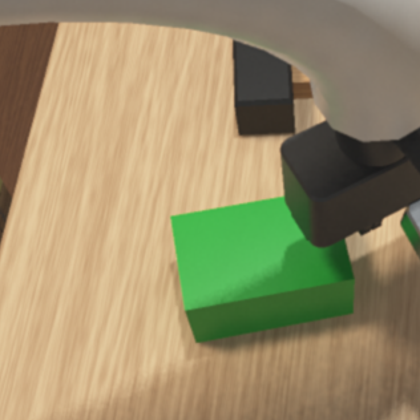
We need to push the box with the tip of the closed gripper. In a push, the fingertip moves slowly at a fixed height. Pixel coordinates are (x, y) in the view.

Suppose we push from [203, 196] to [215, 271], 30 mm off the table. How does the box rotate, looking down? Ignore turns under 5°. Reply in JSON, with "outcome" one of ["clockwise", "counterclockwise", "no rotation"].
{"outcome": "counterclockwise"}
